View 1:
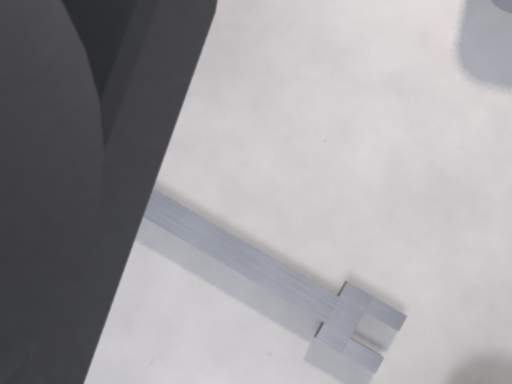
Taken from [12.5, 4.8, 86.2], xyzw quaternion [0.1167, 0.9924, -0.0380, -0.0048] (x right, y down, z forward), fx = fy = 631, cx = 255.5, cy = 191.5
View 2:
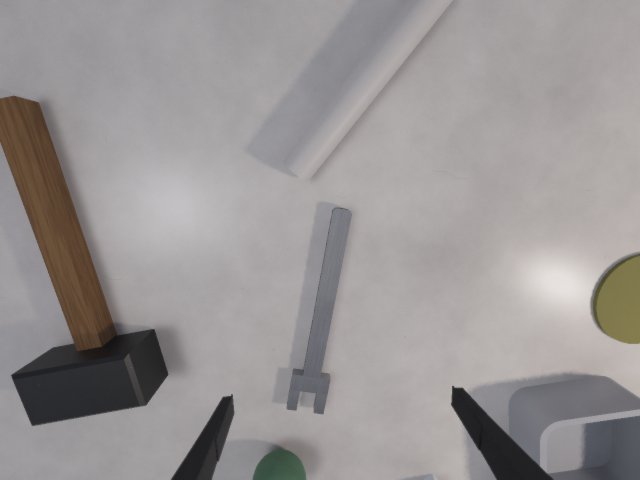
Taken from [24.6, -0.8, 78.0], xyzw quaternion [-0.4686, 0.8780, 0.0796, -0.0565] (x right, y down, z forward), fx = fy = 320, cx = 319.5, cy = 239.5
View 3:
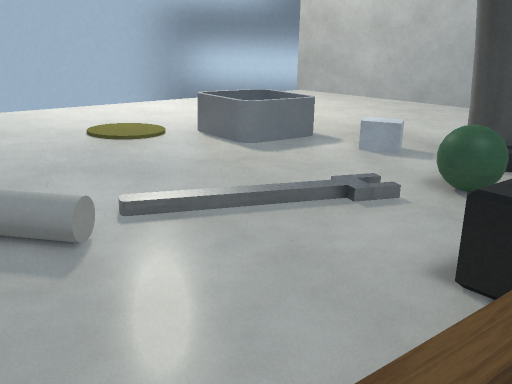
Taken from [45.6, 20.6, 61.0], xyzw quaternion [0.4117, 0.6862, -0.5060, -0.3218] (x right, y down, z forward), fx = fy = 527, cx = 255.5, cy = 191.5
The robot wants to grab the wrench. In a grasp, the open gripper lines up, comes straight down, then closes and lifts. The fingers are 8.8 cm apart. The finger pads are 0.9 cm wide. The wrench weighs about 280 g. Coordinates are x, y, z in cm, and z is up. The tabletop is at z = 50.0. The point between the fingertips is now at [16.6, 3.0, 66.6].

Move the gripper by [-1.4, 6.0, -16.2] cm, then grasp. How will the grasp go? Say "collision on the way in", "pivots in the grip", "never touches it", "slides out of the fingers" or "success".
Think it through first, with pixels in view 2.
Open fingertips: [232, 325] and [327, 321]
Their height above the table: 0.4 cm
Way in: a finger hits the wrench at [327, 320].
Answer: collision on the way in

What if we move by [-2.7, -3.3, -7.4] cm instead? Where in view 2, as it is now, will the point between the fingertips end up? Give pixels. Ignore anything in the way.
[399, 324]

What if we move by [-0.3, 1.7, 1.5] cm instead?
[312, 457]

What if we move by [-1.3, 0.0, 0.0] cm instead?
[360, 423]

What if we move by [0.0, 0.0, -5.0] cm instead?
[334, 338]
